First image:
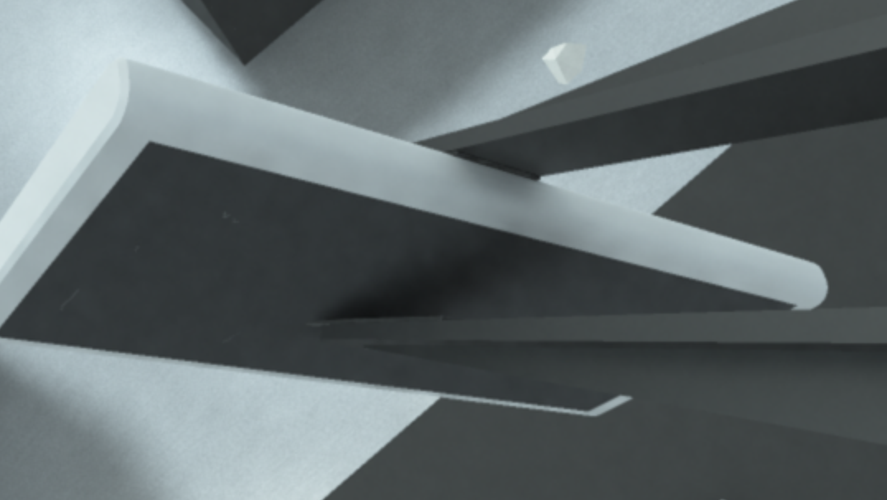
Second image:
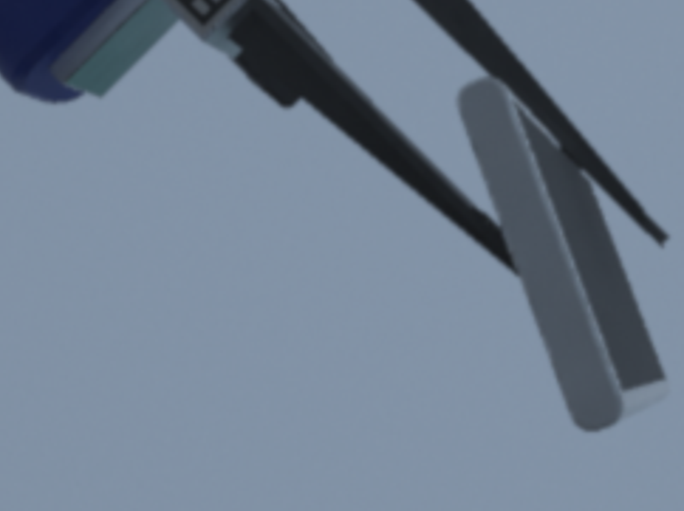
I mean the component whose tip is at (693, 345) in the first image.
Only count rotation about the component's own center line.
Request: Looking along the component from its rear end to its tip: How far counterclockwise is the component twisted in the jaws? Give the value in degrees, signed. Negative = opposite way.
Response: 24

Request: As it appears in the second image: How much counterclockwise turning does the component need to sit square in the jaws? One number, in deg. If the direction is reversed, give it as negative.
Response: 24

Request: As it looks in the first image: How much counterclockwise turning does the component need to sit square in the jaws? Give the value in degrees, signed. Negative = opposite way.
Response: -24
